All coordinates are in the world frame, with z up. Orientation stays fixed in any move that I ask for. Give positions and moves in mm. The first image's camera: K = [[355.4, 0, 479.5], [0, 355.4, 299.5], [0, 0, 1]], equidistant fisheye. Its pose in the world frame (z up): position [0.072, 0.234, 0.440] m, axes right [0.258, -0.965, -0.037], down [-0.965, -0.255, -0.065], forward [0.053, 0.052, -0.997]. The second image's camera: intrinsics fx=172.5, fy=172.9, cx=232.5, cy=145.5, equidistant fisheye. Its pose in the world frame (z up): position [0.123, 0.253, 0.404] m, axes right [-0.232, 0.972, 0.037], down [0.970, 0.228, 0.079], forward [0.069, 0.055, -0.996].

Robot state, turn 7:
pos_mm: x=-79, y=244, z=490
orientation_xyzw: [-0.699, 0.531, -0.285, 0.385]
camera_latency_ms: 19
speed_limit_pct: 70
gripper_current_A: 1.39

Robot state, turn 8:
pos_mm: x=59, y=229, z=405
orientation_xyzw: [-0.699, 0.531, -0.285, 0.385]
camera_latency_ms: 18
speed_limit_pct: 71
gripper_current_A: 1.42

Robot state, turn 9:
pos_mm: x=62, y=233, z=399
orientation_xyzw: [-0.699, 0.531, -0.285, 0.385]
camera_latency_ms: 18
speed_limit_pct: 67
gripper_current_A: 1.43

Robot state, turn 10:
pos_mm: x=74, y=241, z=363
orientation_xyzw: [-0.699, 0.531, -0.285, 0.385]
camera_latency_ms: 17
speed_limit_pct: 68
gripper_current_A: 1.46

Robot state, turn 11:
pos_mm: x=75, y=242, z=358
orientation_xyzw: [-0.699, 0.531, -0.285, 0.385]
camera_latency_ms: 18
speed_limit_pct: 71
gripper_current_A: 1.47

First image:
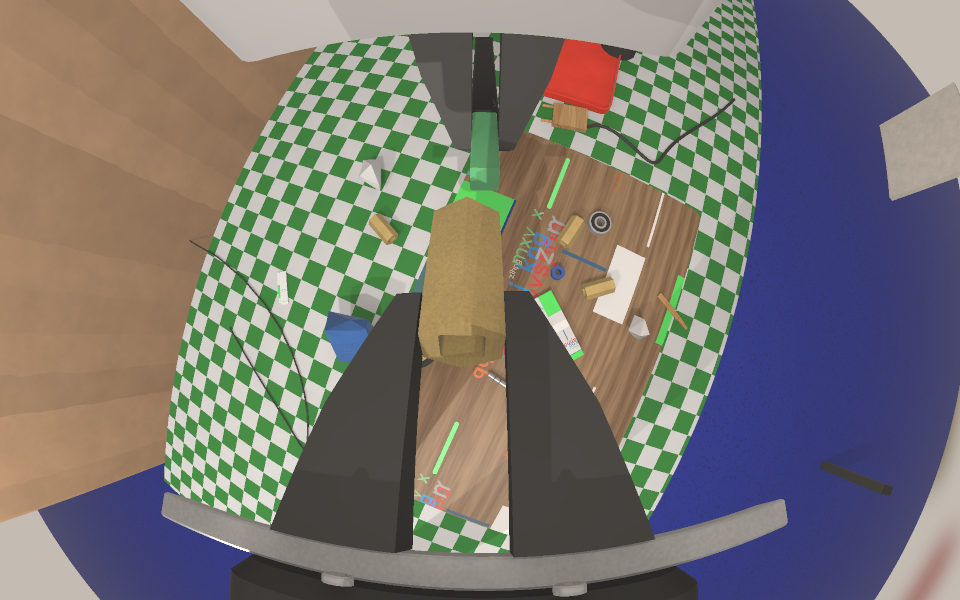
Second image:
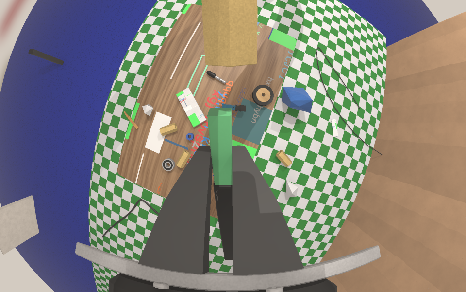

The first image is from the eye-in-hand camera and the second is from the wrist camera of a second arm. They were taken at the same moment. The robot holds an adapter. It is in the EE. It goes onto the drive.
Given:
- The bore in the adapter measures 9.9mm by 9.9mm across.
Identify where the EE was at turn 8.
x=59, y=229, z=405
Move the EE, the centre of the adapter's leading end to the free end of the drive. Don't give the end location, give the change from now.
x=19, y=0, z=-9
